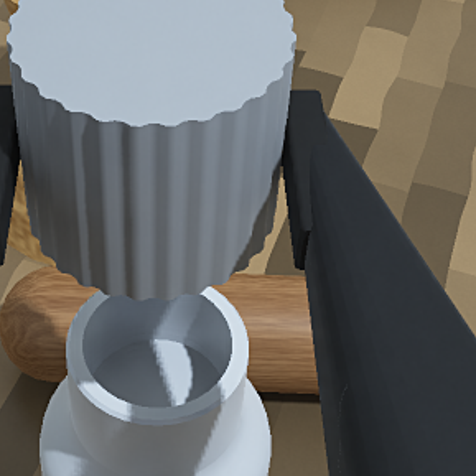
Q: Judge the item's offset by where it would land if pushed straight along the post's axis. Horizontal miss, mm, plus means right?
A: -1.2 mm
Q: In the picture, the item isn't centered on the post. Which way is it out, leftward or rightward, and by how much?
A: Leftward, 1.2 mm
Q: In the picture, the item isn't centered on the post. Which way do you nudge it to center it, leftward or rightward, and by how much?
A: Rightward, 1.2 mm
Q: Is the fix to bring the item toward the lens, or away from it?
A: Away from the lens, 2.4 mm.
